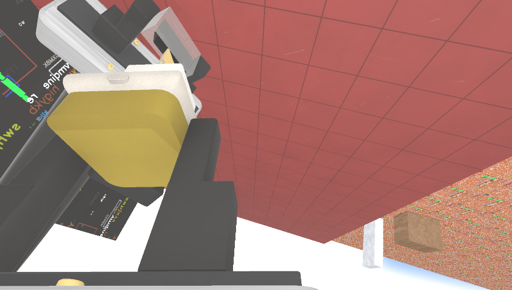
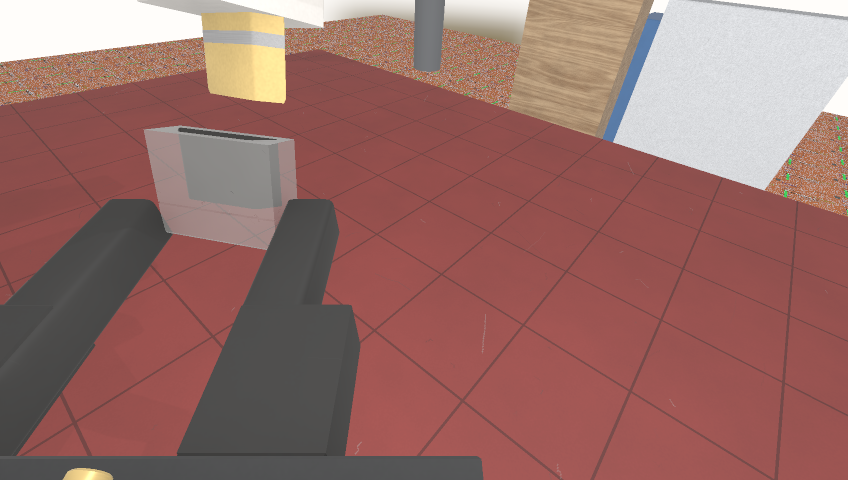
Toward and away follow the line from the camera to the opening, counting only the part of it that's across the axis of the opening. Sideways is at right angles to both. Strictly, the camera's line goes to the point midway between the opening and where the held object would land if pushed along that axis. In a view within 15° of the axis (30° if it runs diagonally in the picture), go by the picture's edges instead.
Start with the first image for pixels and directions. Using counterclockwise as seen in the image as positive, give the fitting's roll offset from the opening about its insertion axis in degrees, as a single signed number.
-22

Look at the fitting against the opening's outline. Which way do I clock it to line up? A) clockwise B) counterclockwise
B

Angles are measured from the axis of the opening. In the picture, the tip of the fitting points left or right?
left

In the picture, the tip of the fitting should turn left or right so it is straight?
right

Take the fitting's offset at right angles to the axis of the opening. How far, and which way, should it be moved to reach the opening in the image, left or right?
6.3 mm left

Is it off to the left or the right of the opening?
right

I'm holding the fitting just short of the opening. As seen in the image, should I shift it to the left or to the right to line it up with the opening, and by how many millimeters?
To the left, 6.3 mm

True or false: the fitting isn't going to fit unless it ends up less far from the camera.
True

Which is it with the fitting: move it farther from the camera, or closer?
Move it closer to the camera, 1.3 mm.
